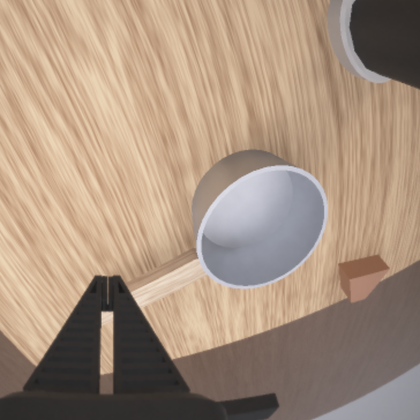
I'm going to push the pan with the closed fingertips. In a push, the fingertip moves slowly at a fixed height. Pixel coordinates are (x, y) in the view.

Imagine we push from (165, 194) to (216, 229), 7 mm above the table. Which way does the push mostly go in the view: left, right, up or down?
right

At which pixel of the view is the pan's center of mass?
(243, 220)

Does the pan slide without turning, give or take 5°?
No.
